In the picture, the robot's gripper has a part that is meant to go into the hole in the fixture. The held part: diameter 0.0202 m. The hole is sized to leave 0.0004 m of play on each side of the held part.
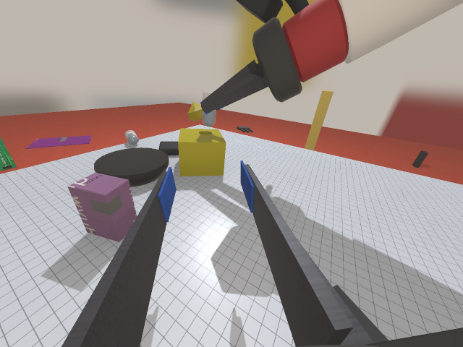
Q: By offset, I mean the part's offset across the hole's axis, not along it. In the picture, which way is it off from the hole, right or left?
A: right

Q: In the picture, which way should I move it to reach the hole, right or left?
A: left
